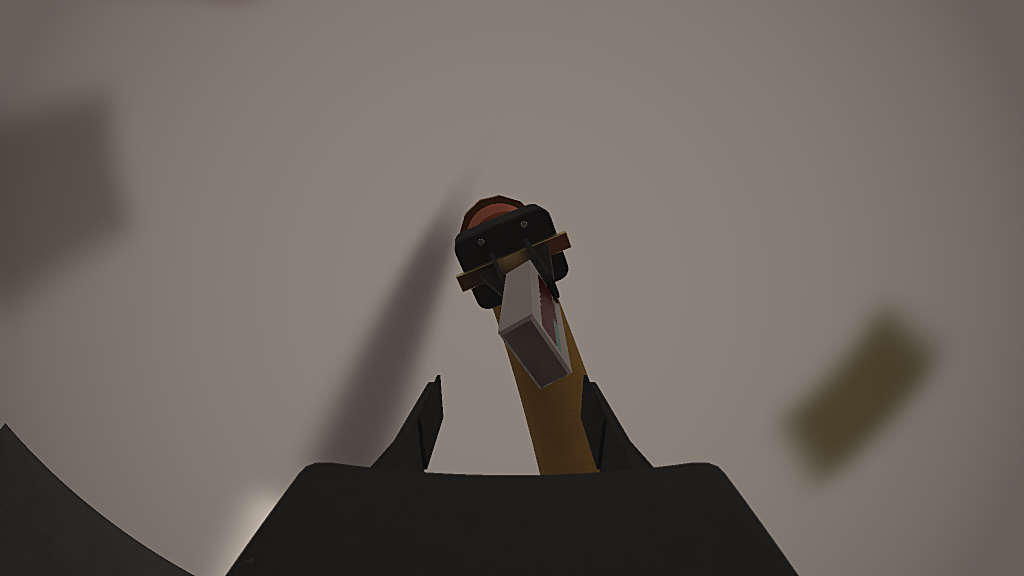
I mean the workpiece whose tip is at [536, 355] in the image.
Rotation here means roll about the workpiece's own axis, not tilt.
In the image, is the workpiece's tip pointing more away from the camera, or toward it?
Toward
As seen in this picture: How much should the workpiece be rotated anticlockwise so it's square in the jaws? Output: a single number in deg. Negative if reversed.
-11.6
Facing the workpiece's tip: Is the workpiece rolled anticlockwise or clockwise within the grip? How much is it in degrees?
Anticlockwise, 11.6 degrees
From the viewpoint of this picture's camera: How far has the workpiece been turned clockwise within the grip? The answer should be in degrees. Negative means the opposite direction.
-11.6
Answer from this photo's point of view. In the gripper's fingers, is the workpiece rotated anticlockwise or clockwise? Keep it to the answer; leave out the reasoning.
Anticlockwise
